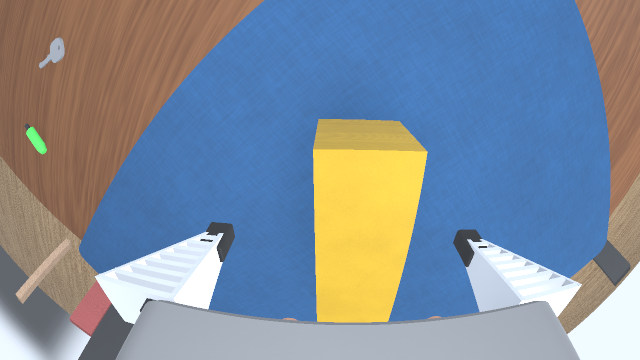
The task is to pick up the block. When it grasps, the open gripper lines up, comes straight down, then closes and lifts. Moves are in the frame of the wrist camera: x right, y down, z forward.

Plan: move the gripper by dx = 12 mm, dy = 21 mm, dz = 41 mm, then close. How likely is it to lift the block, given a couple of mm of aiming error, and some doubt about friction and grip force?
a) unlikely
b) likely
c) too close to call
b
